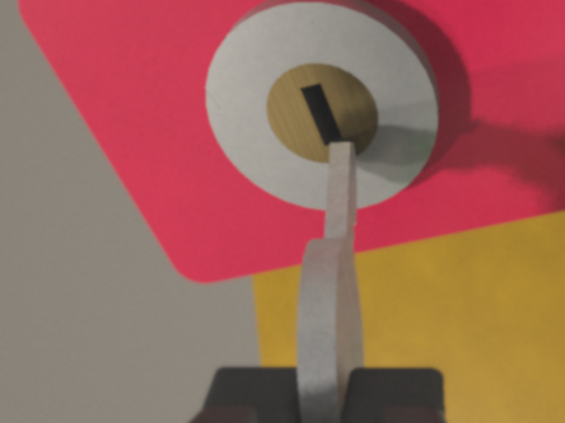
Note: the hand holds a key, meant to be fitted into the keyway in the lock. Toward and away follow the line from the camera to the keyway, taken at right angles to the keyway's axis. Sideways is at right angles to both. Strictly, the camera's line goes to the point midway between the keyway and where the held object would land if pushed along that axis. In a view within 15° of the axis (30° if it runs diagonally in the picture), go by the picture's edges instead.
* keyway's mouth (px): (322, 115)
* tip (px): (345, 150)
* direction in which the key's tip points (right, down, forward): [-0.06, -0.78, 0.63]
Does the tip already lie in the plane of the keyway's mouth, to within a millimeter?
yes
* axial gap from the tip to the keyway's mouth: 0.5 mm
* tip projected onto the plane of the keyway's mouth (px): (345, 147)
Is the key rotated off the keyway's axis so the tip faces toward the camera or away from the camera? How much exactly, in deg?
toward, 12 deg
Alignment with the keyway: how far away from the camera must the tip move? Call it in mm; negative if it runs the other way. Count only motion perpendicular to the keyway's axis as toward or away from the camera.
-3.6
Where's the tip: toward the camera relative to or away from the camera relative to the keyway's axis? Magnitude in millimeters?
away, 3.6 mm
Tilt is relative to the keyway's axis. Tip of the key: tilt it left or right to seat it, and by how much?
Right by 9°
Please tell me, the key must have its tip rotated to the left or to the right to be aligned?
To the right.
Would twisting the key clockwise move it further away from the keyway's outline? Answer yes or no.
Yes
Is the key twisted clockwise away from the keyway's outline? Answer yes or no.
Yes
